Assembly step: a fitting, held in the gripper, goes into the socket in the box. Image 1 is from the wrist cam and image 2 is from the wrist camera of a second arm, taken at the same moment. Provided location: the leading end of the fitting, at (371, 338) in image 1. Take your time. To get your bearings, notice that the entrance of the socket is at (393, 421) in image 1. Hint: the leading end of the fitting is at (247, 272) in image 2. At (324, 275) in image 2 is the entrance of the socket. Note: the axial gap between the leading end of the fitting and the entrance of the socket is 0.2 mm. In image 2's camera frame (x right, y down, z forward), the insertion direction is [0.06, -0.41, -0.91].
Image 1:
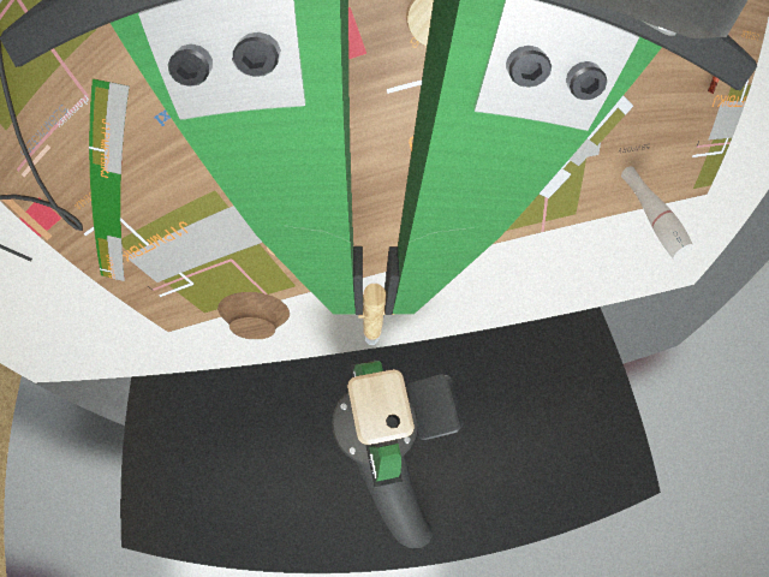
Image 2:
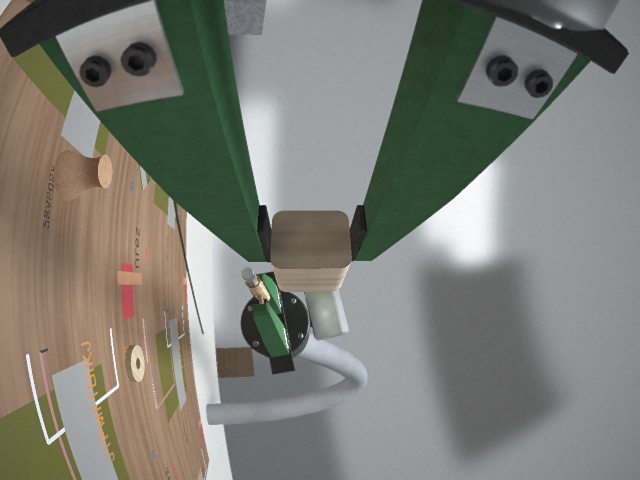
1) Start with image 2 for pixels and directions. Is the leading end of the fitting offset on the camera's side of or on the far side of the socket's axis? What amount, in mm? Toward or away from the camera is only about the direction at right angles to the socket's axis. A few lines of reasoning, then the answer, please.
Tip at (247, 272), socket at (324, 275)
Gap along the axis ≈ 0.2 mm
Pushed straight in, it lands at (247, 272)
Its miss has a component of 16.6 px away from the camera
Scale that way ≈ 2.07 px/mm
Offset = 16.6 / 2.07 = 8.0 mm
=> far side, 8.0 mm
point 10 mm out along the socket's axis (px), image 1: (395, 419)
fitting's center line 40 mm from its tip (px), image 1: (373, 305)
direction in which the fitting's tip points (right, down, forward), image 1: [-0.06, 0.38, 0.92]
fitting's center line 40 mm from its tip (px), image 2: (261, 294)
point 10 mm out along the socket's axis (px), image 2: (323, 281)
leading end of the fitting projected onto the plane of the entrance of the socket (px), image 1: (371, 338)
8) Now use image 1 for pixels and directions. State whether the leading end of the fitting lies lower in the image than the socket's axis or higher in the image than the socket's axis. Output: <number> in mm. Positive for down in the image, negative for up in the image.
-34.8
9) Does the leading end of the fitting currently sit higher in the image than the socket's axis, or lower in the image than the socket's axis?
higher
